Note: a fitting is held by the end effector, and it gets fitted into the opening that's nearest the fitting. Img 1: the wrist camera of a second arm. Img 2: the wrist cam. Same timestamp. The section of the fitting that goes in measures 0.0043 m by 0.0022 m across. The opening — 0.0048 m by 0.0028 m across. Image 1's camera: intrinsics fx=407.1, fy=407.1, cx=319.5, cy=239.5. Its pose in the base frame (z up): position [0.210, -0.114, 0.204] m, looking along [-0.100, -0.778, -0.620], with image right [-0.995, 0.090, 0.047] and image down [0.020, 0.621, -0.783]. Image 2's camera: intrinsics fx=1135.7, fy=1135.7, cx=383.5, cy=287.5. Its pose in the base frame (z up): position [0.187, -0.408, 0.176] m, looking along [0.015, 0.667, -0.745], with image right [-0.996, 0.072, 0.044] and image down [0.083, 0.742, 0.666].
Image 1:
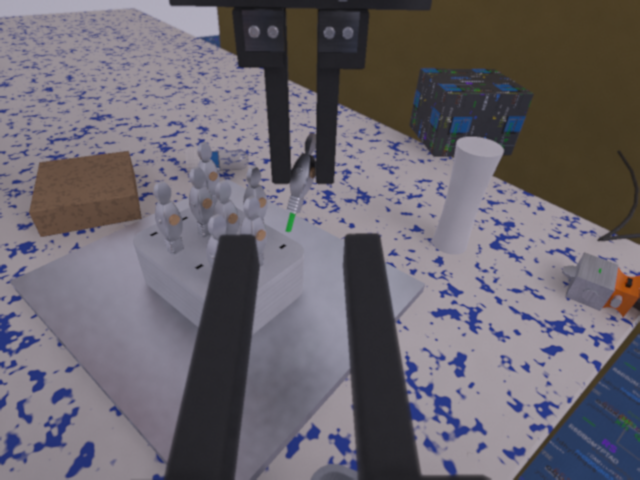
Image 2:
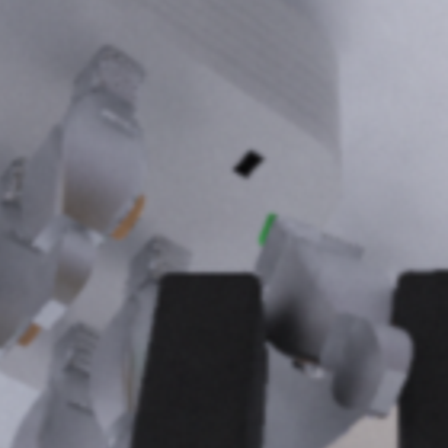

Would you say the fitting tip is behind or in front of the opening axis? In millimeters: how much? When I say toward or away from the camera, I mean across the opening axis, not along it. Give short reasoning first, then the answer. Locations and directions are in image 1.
Image 1: tip at [288, 231], opening at [282, 246]
Image 2: tip at [270, 228], opening at [248, 164]
Let g be the gap along the axis, d the offset away from image 1's camera, and s the offset to the right in image 1
s ≈ 3.4 mm
In image 1 it looks 9.0 mm out along the axis: 0.77 g + 0.63 d - 0.01 s = 9.0
In image 2 it looks 8.5 mm out along the axis: 0.58 g - 0.8 d - 0.16 s = 8.5
Solving: g = 13.2 mm, d = -1.8 mm
Answer: in front, 1.8 mm

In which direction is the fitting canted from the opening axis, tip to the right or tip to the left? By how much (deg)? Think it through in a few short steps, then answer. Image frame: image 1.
Tip at [288, 231]
50 mm back along its center line: [309, 150]
If it were straight, that would be at [288, 156]
The difference has a component of 22.4 px to the right
At about 1.81 px/mm, that's 22.4 / 1.81 = 12.4 mm
Its rear end leans asin(12.4 / 50) = 14° that way, so its tip points to the left
Answer: left, 14°

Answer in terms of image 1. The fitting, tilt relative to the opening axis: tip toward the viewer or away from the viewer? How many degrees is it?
toward, 23°
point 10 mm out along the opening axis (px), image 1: [282, 233]
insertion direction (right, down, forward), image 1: [-0.05, 0.78, 0.62]
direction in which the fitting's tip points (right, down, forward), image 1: [-0.26, 0.94, 0.23]
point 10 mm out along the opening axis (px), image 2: [245, 206]
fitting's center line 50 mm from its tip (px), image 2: [360, 353]
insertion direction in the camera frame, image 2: [-0.04, -0.67, 0.74]
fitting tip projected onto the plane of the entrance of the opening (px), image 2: [273, 172]
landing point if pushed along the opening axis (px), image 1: [288, 248]
